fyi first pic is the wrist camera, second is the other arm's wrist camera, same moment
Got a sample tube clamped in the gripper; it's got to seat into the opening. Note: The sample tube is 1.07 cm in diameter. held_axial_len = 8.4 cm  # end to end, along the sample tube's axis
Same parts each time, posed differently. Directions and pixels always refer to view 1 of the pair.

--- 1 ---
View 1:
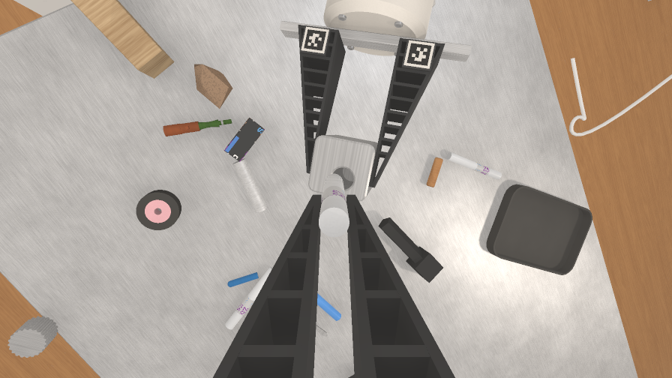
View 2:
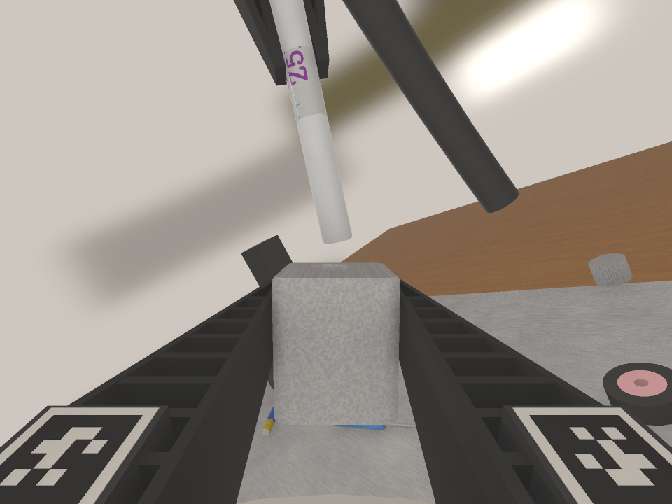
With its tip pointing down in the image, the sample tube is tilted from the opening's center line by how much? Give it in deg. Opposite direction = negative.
-0.9

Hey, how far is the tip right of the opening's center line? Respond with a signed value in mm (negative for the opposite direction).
-3.3

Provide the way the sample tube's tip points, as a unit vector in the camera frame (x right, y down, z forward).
[0.00, -0.18, 0.98]

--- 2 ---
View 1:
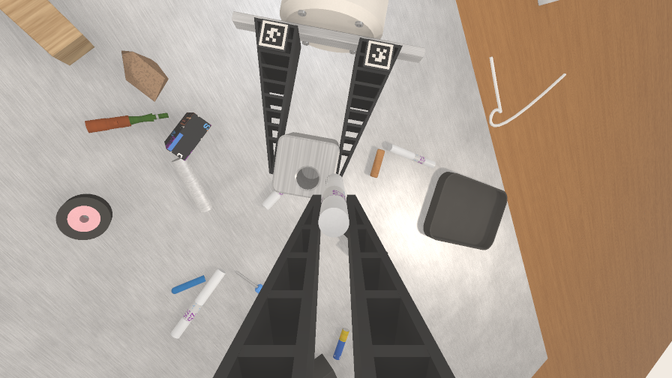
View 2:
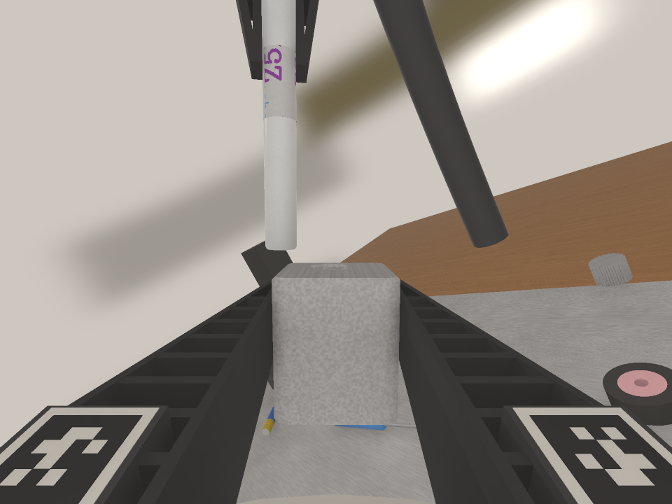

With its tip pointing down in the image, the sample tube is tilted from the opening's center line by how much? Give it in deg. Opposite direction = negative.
1.1

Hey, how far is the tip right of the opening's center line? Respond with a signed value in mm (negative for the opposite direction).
16.5

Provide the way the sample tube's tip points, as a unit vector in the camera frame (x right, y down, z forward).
[0.00, -0.18, 0.98]

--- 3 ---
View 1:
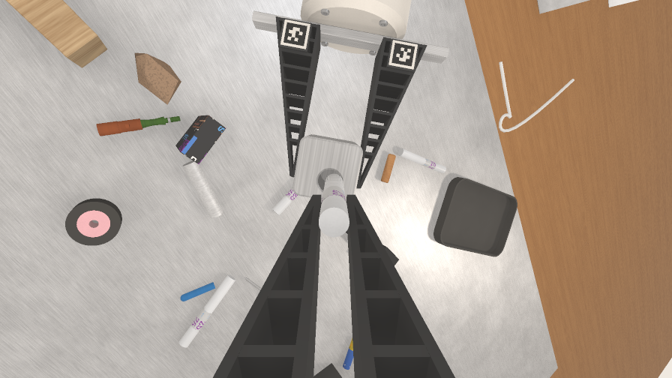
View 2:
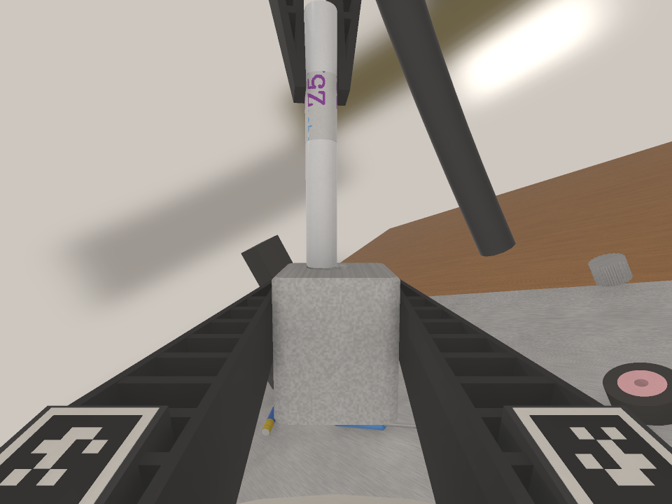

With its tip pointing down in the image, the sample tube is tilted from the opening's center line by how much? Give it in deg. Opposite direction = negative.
0.0

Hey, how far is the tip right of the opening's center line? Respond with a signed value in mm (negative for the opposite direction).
2.6

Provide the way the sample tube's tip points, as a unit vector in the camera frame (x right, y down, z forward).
[0.00, -0.18, 0.98]

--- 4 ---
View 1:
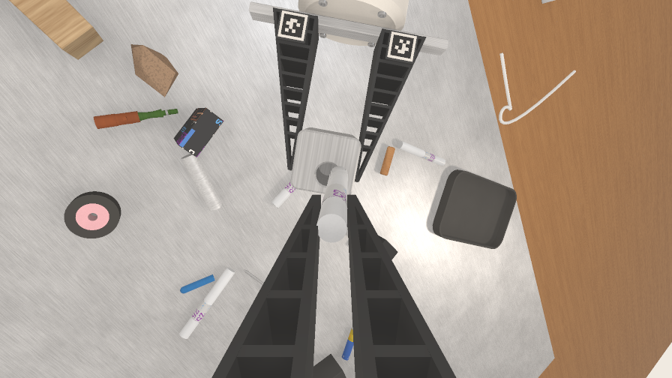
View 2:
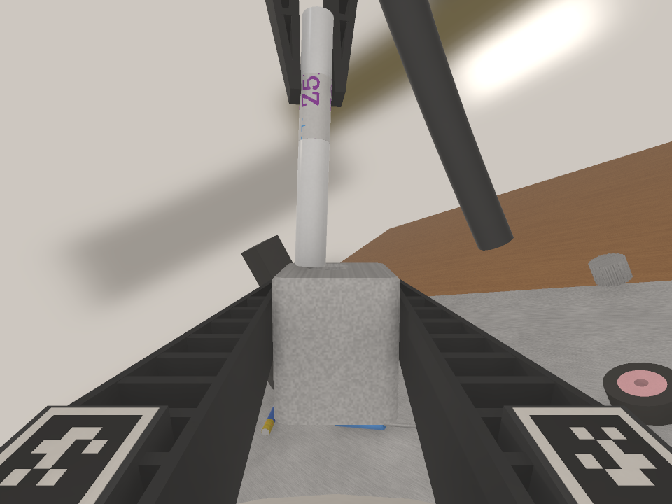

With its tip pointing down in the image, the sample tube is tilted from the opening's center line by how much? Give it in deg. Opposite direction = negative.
-3.2

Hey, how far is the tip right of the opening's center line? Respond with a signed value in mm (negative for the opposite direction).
6.6

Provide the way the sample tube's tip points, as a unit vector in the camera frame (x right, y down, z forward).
[0.04, -0.26, 0.97]

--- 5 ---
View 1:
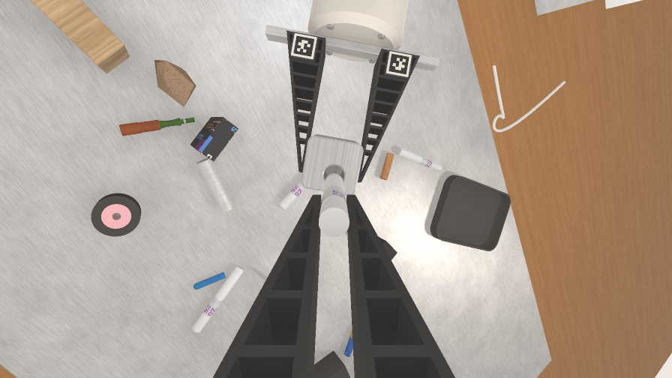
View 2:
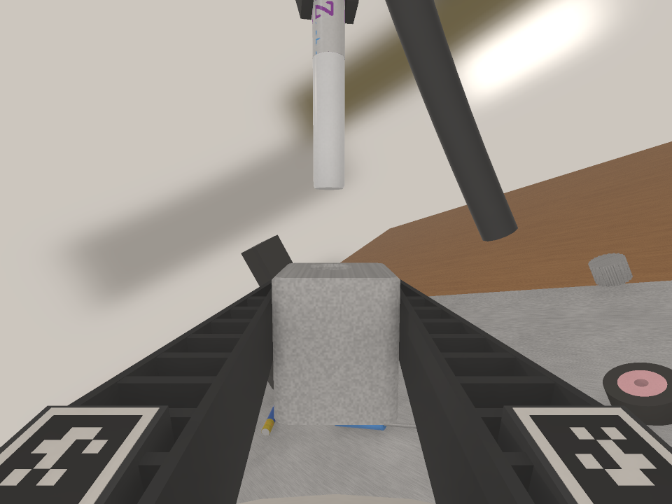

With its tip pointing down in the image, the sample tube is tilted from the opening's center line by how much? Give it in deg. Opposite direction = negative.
0.0

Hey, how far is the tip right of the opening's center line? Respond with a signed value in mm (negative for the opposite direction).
0.0

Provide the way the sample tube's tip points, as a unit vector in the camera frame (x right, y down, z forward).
[0.00, -0.18, 0.98]
